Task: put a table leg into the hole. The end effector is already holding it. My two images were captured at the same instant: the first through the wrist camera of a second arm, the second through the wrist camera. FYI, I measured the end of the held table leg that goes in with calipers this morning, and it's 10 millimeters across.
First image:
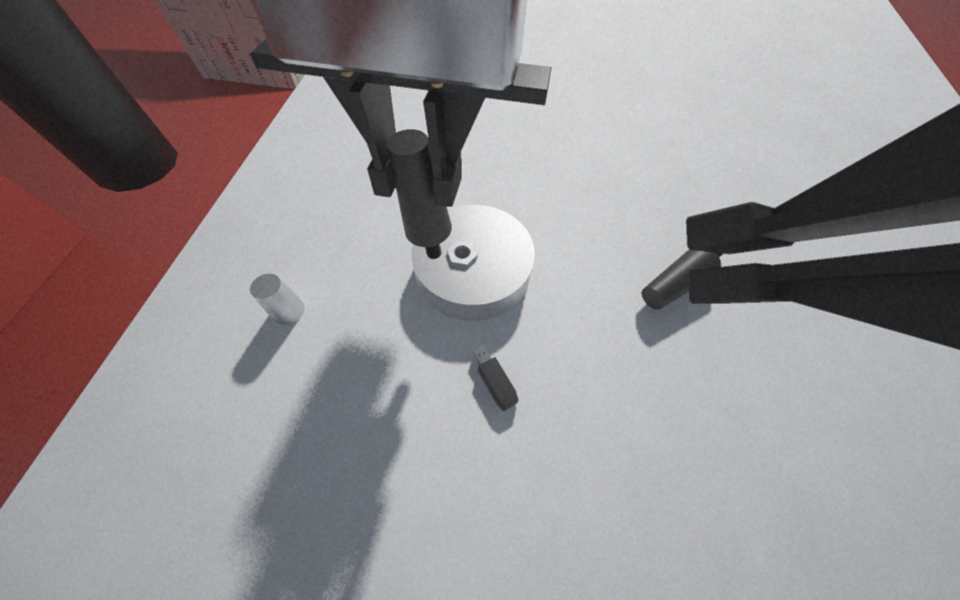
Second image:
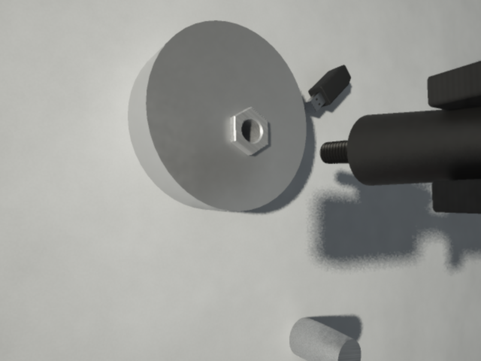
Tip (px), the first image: (434, 253)
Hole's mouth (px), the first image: (462, 252)
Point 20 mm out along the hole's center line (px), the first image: (461, 234)
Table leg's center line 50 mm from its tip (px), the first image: (419, 193)
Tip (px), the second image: (326, 153)
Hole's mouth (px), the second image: (252, 130)
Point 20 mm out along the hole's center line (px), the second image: (279, 122)
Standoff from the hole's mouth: 25.3 mm
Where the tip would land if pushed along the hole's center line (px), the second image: (288, 158)
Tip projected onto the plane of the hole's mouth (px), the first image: (437, 275)

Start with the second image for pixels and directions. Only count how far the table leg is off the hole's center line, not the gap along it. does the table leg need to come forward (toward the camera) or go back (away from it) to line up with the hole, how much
forward, 19.7 mm

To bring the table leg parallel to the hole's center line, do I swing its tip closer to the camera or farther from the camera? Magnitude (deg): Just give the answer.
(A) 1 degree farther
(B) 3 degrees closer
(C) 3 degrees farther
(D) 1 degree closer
B

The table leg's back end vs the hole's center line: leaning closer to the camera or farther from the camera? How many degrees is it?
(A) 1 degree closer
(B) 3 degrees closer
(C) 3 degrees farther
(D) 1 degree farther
B
